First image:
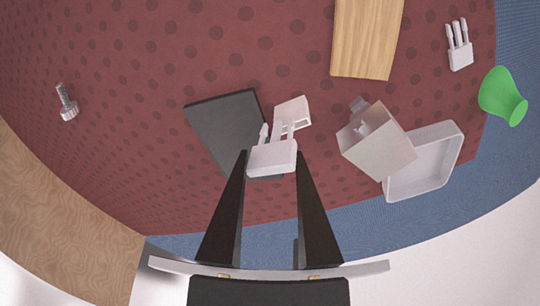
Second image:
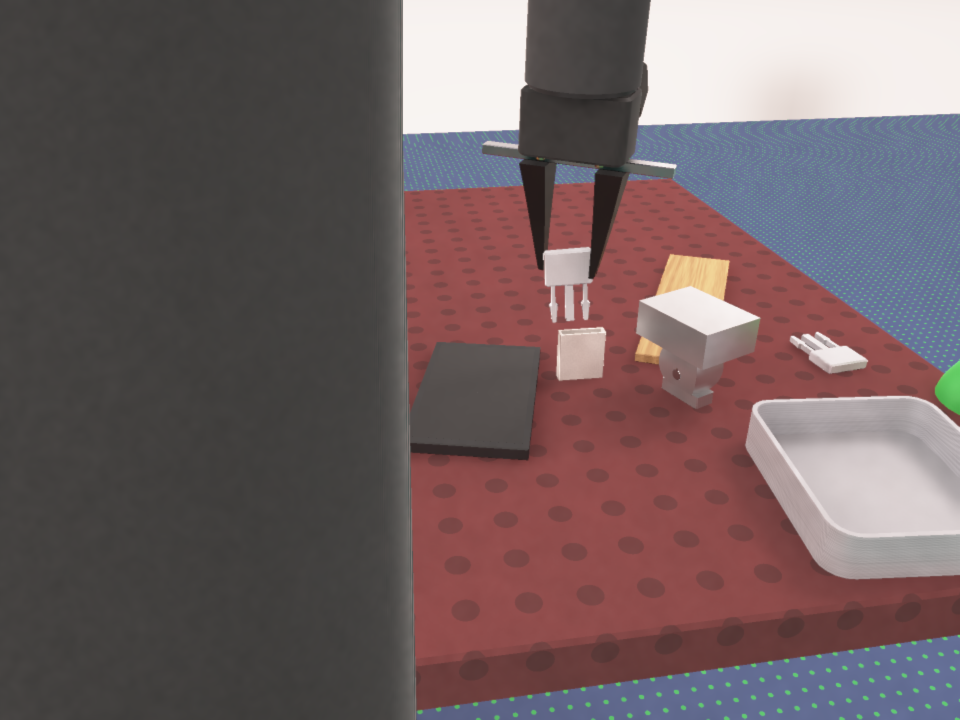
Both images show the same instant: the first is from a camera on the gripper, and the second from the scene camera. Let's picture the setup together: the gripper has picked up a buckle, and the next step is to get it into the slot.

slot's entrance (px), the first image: (291, 127)
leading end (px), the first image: (278, 122)
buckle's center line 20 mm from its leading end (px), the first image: (275, 140)
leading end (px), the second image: (570, 319)
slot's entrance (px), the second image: (582, 331)
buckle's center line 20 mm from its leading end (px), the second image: (568, 290)
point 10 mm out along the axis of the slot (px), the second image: (583, 317)
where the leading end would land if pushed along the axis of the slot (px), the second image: (569, 324)
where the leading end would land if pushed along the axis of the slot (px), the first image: (278, 119)

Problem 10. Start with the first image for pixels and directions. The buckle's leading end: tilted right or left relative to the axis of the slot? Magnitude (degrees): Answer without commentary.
5° right

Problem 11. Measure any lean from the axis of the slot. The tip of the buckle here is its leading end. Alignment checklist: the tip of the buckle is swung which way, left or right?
right

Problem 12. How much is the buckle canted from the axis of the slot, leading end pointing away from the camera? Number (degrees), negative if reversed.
1

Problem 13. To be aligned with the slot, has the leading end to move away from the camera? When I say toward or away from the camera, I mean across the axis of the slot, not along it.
yes

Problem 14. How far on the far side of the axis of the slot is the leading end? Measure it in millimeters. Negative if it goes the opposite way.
-7.4

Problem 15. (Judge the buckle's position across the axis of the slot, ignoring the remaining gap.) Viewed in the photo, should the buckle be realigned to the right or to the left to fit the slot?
Right

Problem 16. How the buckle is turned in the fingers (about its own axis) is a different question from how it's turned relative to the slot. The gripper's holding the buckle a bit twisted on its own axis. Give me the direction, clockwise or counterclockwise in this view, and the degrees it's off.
Counterclockwise, 23°

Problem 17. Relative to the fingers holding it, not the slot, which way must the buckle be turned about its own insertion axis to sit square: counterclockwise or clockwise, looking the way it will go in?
Clockwise

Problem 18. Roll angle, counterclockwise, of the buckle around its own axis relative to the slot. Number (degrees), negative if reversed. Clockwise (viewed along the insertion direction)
-7

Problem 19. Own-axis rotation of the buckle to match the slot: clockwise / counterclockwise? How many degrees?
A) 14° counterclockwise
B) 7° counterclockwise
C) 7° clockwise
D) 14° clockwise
B
